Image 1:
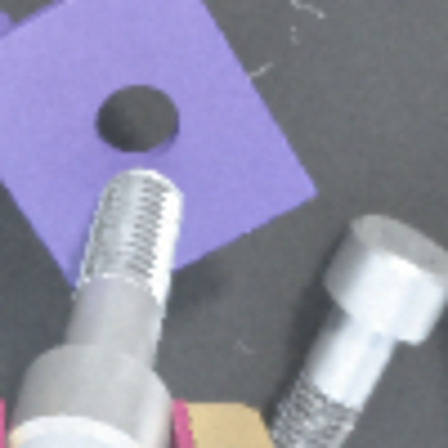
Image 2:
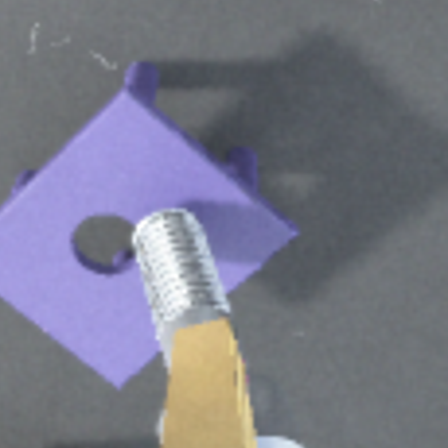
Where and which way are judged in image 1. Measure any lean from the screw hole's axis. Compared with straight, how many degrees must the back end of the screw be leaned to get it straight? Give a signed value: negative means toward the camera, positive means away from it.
-9°
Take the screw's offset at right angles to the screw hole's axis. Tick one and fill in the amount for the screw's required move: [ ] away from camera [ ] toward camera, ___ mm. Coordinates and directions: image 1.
Toward camera, 9 mm
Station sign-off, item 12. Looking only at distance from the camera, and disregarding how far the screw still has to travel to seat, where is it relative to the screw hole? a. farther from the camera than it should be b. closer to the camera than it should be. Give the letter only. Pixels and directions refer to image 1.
a
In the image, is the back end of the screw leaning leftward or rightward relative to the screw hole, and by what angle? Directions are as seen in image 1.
Leftward, 16°
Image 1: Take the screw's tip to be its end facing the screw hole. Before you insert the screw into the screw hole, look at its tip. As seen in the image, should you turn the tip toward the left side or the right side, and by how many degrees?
The left side, 16 degrees
